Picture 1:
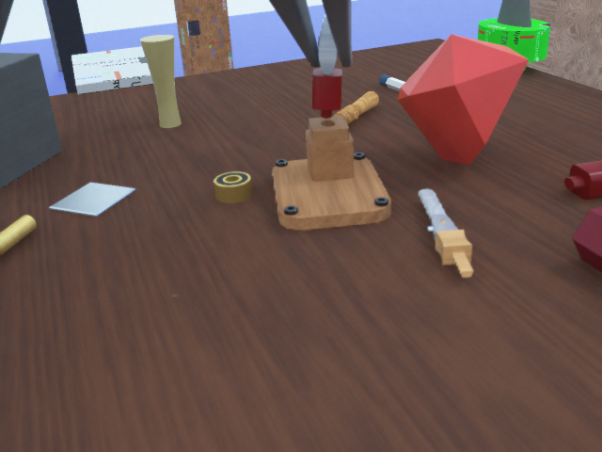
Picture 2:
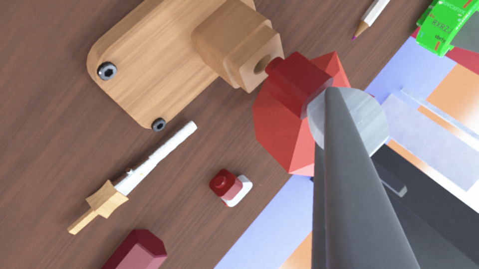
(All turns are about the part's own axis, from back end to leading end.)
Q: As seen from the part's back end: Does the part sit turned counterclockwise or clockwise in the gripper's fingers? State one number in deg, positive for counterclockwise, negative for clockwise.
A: +10
